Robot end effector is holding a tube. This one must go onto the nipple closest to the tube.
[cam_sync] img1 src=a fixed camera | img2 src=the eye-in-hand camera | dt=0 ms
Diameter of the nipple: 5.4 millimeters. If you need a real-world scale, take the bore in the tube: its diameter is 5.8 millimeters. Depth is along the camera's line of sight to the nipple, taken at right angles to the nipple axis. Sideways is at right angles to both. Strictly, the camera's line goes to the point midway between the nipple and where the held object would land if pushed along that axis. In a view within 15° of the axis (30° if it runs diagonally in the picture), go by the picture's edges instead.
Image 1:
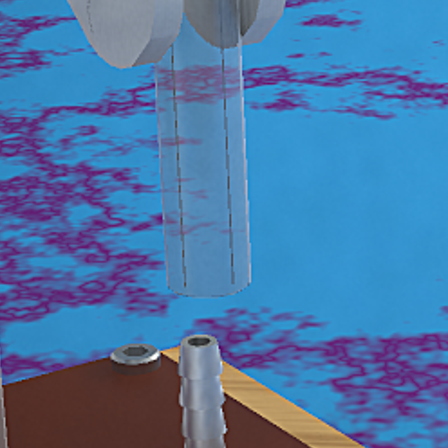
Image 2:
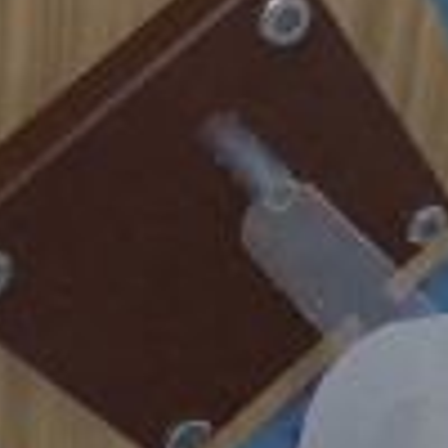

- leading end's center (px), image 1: (209, 283)
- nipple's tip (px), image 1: (198, 341)
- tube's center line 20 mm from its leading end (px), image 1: (200, 119)
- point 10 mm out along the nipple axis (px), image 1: (194, 261)
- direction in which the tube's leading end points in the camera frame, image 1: [0.03, 0.94, 0.35]
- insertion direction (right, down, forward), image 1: [0.03, 0.94, 0.35]
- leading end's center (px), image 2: (281, 219)
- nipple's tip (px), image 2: (282, 195)
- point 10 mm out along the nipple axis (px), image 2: (327, 241)
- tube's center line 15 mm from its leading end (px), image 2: (354, 295)
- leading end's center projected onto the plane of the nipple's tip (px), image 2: (255, 192)
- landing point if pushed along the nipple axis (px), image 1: (211, 330)
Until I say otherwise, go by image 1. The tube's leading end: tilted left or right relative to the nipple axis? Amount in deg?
0.0°
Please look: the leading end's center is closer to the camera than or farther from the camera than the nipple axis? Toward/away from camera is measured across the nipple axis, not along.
farther
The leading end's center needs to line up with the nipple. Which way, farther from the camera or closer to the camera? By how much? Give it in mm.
3.3 mm closer
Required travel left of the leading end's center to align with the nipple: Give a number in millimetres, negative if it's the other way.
1.5
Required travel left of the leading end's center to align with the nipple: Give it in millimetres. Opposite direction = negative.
1.5
